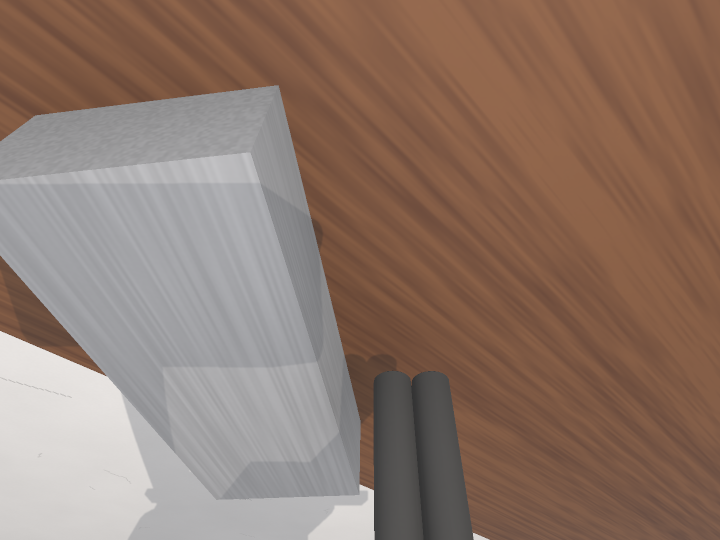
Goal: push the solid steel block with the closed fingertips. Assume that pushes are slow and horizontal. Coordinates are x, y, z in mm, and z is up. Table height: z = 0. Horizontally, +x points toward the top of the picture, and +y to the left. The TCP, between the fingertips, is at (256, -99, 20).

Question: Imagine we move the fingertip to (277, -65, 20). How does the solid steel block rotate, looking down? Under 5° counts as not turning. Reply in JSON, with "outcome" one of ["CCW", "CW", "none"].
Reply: {"outcome": "CCW"}
